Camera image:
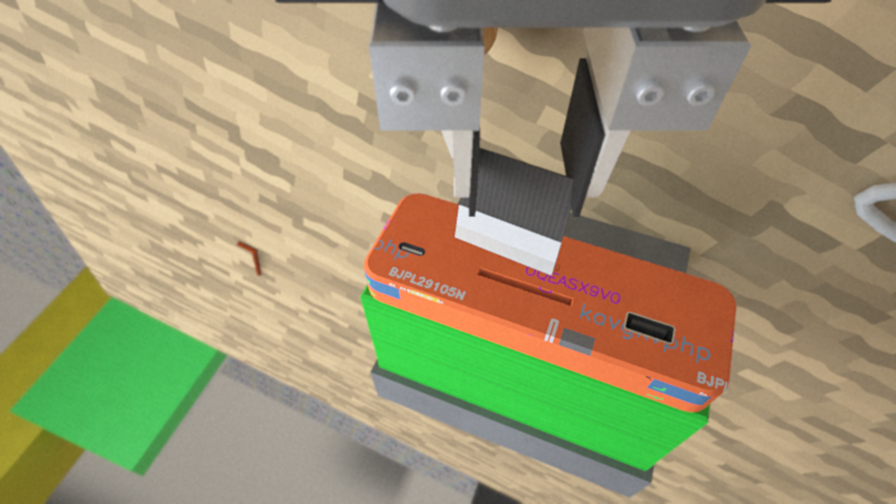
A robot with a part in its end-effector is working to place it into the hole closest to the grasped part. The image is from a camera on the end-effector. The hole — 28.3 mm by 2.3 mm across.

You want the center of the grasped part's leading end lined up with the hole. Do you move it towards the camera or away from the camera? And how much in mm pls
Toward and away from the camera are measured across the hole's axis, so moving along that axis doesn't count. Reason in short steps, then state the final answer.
Leading end at (502,254), hole at (524,286)
Gap along the axis ≈ 21.2 mm
Pushed straight in, it lands at (496,296)
Its miss has a component of 15.6 px towards the camera
Scale that way ≈ 2.93 px/mm
Offset = 15.6 / 2.93 = 5.3 mm
Answer: away, 5.3 mm
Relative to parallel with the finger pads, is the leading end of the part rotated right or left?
left
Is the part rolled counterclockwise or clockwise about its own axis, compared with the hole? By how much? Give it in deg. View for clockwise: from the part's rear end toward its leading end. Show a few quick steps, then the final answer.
Across its leading end, its midline runs from (456,236) to (551,273)
Matched to the hole, that would run from (453,239) to (553,270)
So it's rolled about 7° clockwise
Answer: clockwise, 7 degrees
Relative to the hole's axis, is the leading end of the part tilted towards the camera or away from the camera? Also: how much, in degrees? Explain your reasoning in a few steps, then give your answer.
If it were straight, the part would be seen about 36° from end-on
It's seen about 53° from end-on
Its rear end leans 53 - 36 = 17° away from the camera, so its leading end points towards the camera
Answer: towards, 17 degrees
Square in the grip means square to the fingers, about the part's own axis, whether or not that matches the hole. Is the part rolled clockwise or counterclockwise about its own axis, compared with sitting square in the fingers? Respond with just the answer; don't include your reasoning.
clockwise
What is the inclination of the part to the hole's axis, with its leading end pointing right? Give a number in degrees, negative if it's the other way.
-2
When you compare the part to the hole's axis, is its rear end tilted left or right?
right
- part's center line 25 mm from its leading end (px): (520,167)
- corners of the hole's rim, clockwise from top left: (480,268), (572,298), (570,305), (477,274)
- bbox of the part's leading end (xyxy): [455, 235, 552, 275]
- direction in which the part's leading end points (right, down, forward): [-0.10, 0.79, 0.61]
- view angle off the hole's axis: 33 degrees
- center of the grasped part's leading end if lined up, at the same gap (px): (534,243)
